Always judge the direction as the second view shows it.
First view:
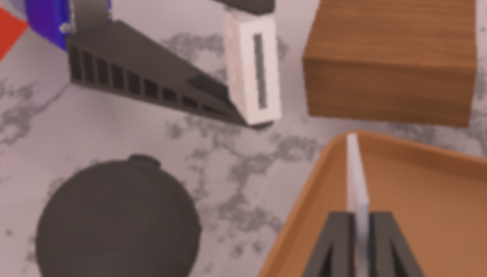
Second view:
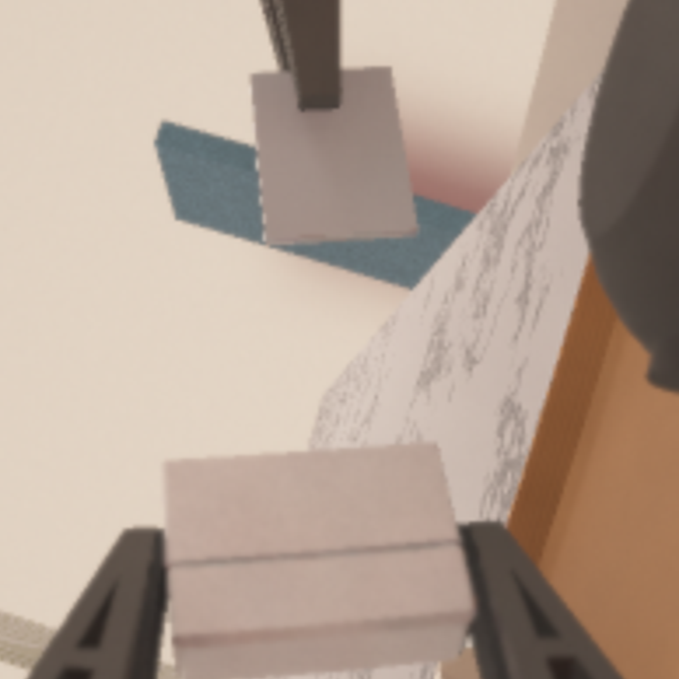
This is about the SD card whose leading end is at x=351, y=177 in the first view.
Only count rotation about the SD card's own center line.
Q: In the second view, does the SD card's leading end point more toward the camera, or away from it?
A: Toward
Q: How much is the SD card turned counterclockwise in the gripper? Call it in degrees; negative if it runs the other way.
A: 0
